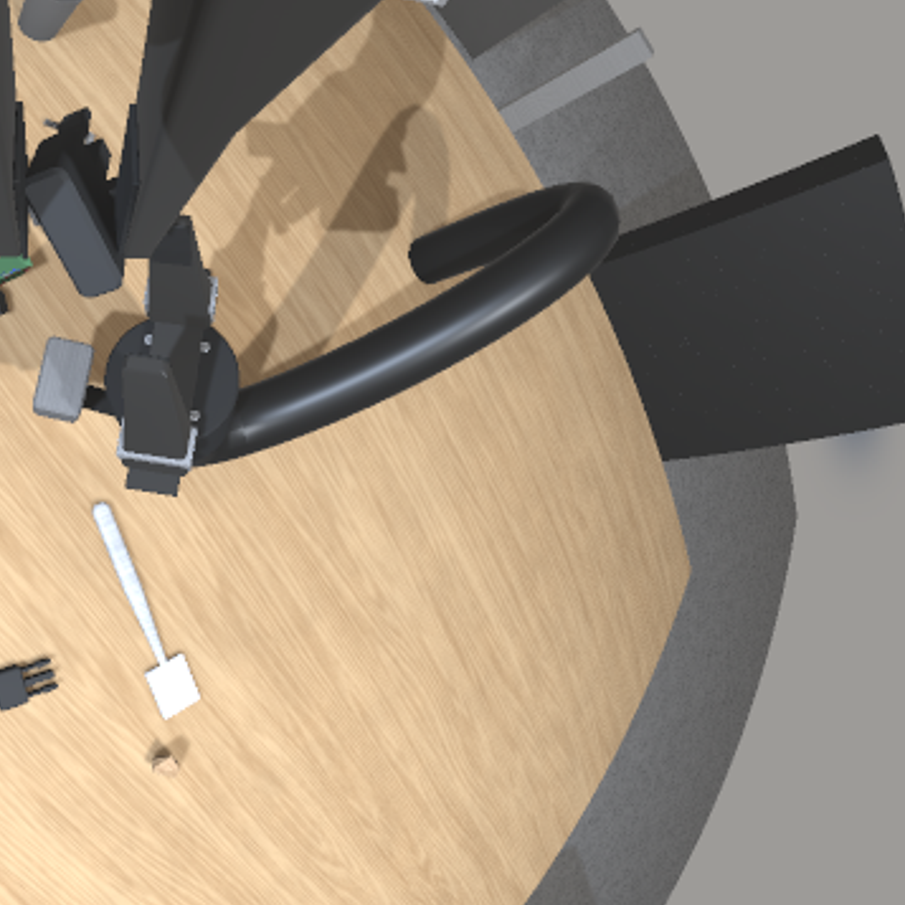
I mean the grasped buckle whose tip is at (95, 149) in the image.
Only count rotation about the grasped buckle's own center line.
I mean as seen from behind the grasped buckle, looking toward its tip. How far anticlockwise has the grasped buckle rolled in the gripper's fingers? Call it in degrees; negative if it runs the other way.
27
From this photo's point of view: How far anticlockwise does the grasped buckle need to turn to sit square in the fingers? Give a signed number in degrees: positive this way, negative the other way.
-27
